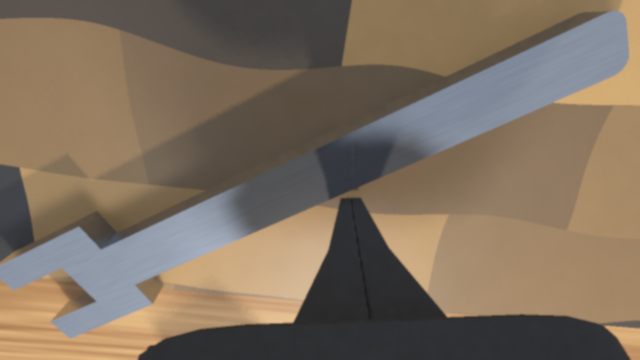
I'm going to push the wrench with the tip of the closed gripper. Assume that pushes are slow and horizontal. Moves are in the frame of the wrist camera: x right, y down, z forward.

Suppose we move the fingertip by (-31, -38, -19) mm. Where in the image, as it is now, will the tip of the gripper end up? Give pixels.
(241, 69)

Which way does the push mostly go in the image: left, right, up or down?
up

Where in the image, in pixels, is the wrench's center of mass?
(255, 199)

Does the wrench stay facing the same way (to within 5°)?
No
